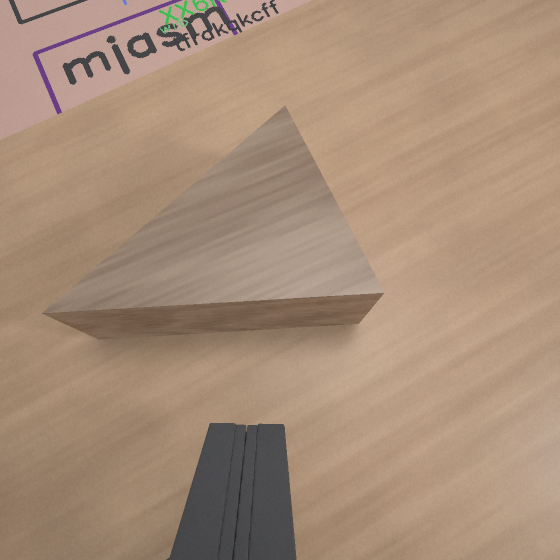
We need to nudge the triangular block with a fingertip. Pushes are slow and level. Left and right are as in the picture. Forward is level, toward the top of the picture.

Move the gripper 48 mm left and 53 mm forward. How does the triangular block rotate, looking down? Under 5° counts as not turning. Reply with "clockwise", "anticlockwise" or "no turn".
clockwise
